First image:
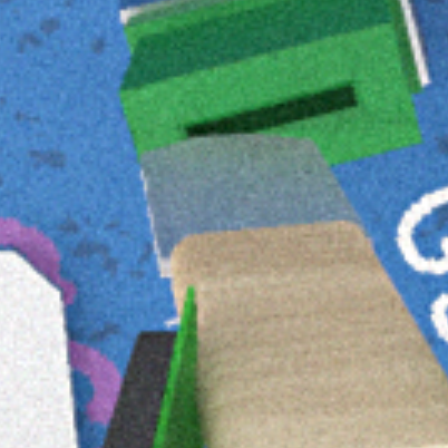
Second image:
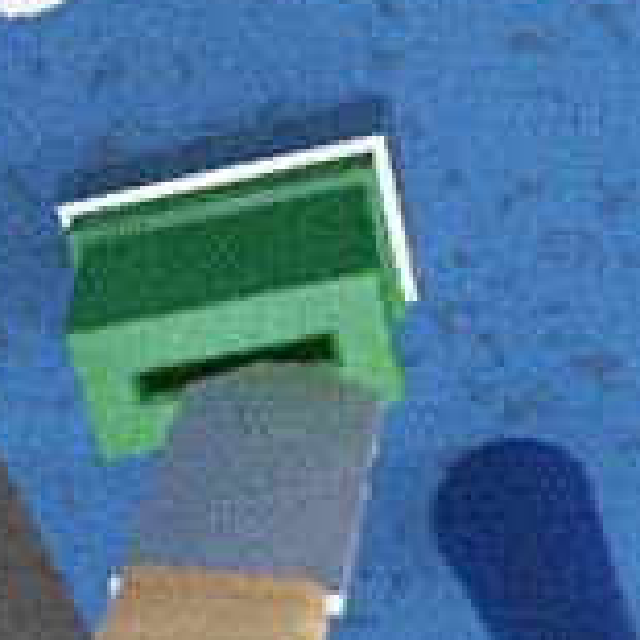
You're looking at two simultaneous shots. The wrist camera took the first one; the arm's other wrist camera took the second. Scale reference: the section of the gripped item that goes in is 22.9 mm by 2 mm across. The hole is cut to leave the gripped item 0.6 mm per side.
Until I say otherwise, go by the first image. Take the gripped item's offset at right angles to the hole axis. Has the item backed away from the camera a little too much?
Yes

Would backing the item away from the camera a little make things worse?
Yes

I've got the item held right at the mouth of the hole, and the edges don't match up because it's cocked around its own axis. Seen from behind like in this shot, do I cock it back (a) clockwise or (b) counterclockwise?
b

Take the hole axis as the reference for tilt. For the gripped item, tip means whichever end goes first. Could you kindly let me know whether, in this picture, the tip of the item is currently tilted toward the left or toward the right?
The tip is tilted toward the left.

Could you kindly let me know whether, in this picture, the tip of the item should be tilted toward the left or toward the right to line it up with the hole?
The tip should be tilted toward the right.

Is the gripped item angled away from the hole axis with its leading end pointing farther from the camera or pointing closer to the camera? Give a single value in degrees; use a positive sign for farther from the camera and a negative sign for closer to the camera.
4

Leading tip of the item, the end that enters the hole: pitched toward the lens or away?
Away
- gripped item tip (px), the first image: [221, 138]
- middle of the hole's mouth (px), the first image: [271, 118]
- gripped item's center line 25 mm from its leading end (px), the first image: [241, 190]
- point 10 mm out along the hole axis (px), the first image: [270, 140]
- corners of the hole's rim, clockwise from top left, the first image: [184, 129], [353, 86], [358, 107], [190, 150]
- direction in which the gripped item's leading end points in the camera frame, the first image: [-0.20, -0.19, 0.96]
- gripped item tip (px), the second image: [292, 367]
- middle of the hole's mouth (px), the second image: [235, 369]
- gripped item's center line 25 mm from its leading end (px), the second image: [262, 468]
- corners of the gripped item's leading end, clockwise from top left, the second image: [260, 361], [324, 365], [324, 373], [260, 369]
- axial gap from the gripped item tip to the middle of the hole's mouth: 3.1 mm
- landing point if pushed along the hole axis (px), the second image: [292, 356]
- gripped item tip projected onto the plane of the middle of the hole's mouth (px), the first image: [222, 131]
